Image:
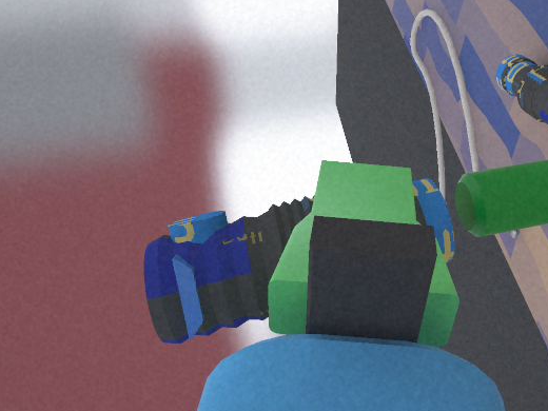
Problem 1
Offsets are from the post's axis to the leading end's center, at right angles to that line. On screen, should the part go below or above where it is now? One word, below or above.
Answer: above
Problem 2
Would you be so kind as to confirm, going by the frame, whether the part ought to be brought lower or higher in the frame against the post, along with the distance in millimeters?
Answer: Higher, 2.0 mm
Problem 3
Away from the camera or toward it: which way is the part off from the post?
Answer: toward
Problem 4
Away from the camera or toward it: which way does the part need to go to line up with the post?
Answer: away
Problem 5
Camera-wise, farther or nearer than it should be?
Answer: Nearer
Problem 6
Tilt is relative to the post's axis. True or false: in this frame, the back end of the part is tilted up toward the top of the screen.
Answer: False
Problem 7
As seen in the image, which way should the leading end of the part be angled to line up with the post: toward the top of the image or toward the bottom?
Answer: bottom
